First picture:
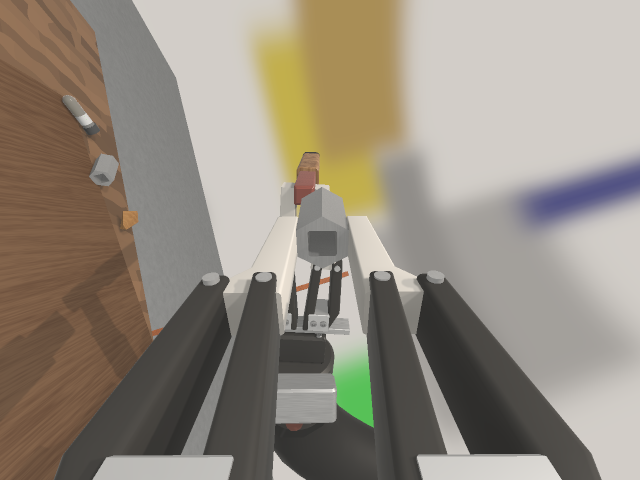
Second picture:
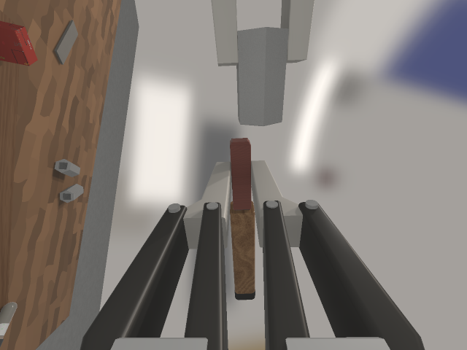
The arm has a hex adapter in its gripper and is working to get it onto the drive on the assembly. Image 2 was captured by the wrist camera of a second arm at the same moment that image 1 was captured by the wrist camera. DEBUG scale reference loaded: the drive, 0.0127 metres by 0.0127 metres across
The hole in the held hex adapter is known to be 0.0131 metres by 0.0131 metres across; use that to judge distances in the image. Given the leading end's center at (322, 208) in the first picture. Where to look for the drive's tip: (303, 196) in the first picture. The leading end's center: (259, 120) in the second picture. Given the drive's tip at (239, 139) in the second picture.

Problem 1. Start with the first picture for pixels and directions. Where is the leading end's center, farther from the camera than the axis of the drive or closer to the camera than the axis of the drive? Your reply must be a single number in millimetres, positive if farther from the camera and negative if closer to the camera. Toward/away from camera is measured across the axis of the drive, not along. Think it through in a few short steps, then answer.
The first picture: leading end at (322, 208), drive at (303, 196)
The second picture: leading end at (259, 120), drive at (239, 139)
Let g be the gap along the axis, d the offset away from the first picture's camera, and s the offset to the right in the first picture
s ≈ 11.7 mm
In the first picture it looks 4.9 mm out along the axis: 0.28 g + 0.95 d - 0.12 s = 4.9
In the second picture it looks 10.6 mm out along the axis: 0.97 g - 0.25 d - 0.01 s = 10.6
Solving: g = 11.9 mm, d = 3.1 mm
Answer: 3.1
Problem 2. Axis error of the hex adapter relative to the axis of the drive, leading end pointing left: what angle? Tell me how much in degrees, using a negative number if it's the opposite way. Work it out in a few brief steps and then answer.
Leading end at (322, 208)
30 mm back along its center line: (322, 231)
If it were straight, that would be at (322, 228)
The difference has a component of 0.4 px right
At about 2.04 px/mm, that's 0.4 / 2.04 = 0.2 mm
Its rear end leans asin(0.2 / 30) = 0° that way
Answer: 0
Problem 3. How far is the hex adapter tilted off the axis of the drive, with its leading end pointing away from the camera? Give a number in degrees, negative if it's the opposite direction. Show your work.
Leading end at (322, 208)
30 mm back along its center line: (322, 231)
If it were straight, that would be at (322, 228)
The difference has a component of 3.4 px farther from the camera
At about 1.88 px/mm, that's 3.4 / 1.88 = 1.8 mm
Its rear end leans asin(1.8 / 30) = 3° that way, so its leading end points closer to the camera
Answer: -3
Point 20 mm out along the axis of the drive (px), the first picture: (301, 206)
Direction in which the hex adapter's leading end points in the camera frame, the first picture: [0.00, -0.47, 0.88]
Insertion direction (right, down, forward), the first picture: [0.00, -0.42, 0.91]
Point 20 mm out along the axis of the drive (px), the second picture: (238, 106)
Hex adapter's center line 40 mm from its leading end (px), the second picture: (260, 37)
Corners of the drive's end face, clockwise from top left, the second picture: (231, 138), (247, 137), (248, 141), (231, 142)
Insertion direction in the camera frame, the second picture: [0.04, 0.91, 0.41]
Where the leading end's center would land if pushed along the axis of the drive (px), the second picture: (258, 140)
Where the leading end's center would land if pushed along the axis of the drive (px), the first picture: (322, 202)
